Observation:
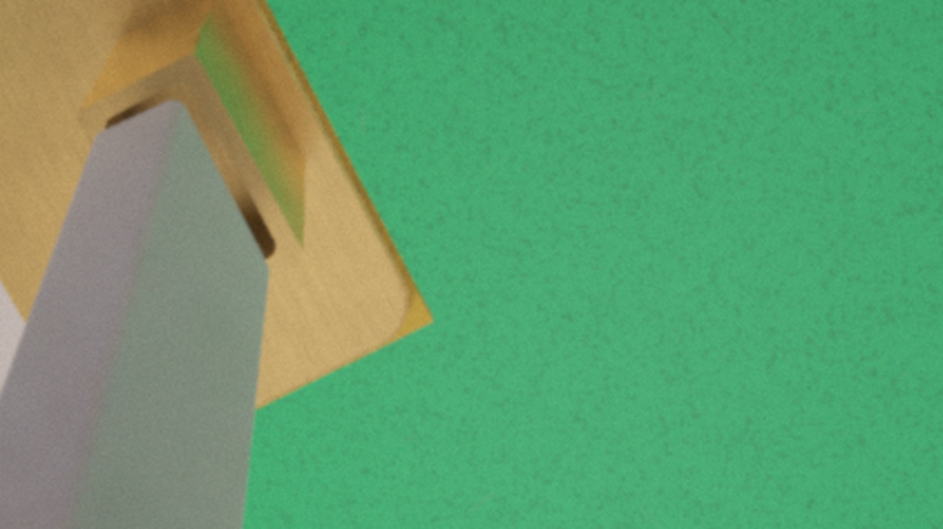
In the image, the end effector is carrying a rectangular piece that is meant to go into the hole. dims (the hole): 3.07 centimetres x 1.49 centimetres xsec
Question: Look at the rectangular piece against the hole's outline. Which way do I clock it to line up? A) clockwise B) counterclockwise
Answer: B
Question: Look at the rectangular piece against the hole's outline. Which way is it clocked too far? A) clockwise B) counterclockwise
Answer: A
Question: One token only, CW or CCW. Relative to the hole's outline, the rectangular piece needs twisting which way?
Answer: CCW
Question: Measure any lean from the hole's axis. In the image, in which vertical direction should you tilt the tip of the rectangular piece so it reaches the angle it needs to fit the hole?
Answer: Down
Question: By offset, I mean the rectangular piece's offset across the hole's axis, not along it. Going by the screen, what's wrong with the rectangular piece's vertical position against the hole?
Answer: It's high
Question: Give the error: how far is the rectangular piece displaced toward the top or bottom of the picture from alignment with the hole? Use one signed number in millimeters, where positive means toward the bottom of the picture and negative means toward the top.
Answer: -2.6 mm
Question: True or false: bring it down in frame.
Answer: True
